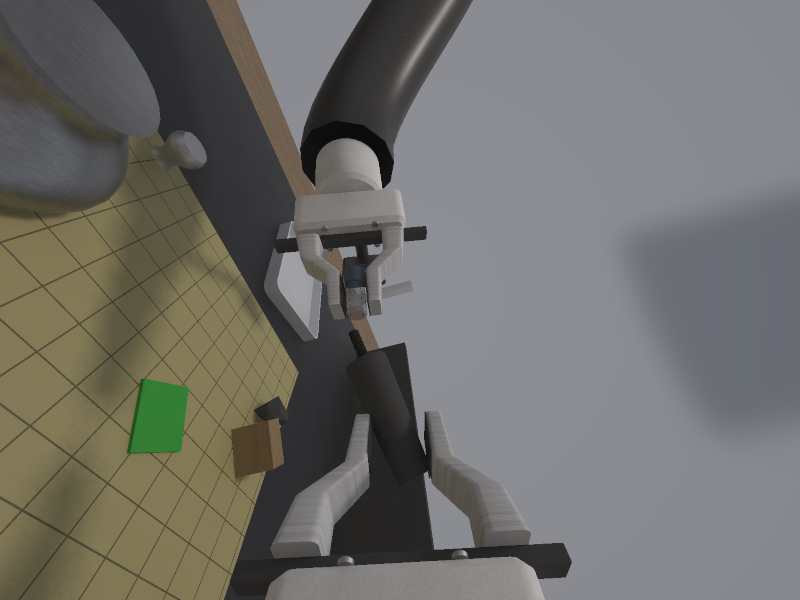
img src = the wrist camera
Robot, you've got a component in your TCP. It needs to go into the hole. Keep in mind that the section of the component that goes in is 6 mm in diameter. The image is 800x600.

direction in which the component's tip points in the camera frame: [-0.43, -0.78, 0.46]
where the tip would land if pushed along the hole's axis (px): [352, 314]
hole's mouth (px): [357, 315]
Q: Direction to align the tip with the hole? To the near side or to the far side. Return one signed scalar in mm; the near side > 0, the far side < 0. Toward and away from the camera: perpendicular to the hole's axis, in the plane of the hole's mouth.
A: -1.7
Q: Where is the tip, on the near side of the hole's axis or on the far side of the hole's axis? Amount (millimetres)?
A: near side, 1.7 mm
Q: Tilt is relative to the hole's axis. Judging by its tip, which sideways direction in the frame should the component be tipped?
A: Right
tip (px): [353, 332]
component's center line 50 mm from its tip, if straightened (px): [359, 425]
